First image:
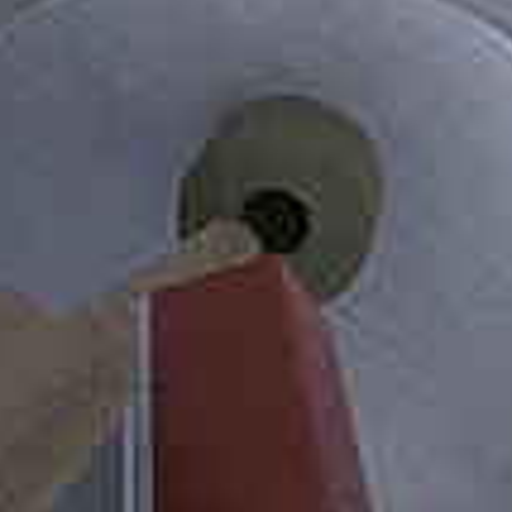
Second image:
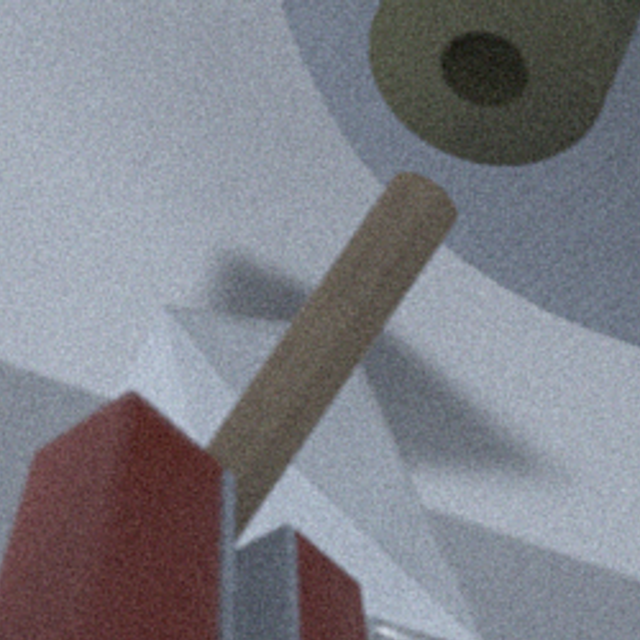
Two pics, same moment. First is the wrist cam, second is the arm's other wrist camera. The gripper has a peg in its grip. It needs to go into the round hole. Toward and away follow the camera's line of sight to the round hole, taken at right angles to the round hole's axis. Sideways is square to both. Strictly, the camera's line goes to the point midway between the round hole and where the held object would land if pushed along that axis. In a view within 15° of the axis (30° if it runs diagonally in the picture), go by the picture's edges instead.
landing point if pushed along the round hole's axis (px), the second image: x=470, y=97
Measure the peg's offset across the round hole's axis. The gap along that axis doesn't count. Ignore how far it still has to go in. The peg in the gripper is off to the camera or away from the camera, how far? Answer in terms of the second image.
Away from the camera, 2.8 mm.
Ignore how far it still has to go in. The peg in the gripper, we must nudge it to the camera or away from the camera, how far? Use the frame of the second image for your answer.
To the camera, 2.8 mm.
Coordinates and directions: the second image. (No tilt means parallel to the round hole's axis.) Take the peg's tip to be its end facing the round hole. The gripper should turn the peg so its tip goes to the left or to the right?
So the tip goes to the left.
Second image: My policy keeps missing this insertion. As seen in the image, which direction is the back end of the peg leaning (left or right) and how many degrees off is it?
Left, 10 degrees
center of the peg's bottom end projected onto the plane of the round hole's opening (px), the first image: x=248, y=210
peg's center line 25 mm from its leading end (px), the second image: x=254, y=446
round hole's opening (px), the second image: x=483, y=73
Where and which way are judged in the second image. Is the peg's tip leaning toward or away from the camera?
It's leaning toward the camera.
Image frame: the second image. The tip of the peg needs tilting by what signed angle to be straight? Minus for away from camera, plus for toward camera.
-9°
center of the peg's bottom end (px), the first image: x=227, y=253
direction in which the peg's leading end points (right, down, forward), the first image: [0.30, -0.23, 0.93]
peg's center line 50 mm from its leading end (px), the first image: x=35, y=394
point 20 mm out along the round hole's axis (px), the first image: x=236, y=307
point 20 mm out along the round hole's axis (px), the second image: x=394, y=268
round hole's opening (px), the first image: x=272, y=224
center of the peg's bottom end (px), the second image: x=423, y=200
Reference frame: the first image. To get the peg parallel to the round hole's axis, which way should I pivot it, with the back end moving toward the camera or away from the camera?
away
